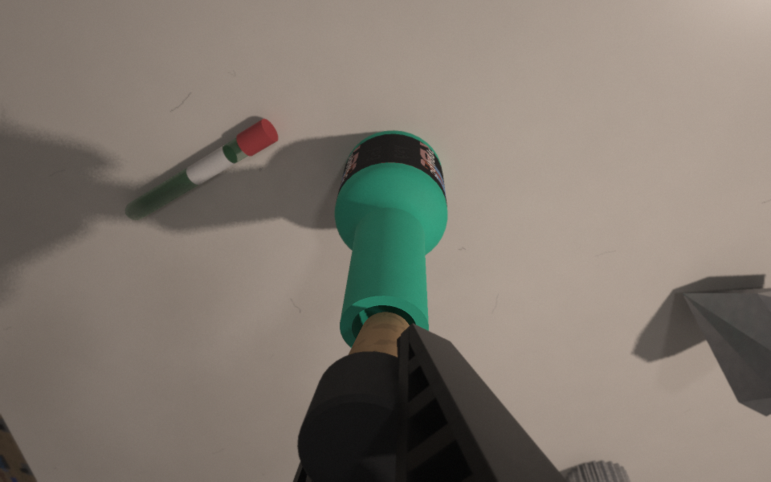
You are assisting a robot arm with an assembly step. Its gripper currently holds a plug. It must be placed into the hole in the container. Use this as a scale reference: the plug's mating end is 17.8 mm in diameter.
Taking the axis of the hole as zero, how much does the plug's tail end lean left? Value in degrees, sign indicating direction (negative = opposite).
4
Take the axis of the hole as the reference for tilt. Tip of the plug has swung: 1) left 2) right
2
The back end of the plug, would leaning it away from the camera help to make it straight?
Yes
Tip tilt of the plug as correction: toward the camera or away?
As correction, the tip should be tilted 18° toward the camera.
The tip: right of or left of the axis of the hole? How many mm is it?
0.8 mm right
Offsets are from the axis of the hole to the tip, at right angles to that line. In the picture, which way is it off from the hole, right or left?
right
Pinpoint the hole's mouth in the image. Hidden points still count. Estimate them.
[384, 329]
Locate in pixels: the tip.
[386, 335]
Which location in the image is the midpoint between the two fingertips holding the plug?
[379, 380]
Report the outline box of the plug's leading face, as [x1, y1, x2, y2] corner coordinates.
[361, 312, 412, 358]
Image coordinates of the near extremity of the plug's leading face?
[388, 312]
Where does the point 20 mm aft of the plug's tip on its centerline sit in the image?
[378, 376]
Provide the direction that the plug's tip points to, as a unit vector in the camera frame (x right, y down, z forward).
[0.10, -0.29, 0.95]
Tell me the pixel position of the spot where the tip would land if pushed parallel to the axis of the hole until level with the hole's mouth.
[386, 329]
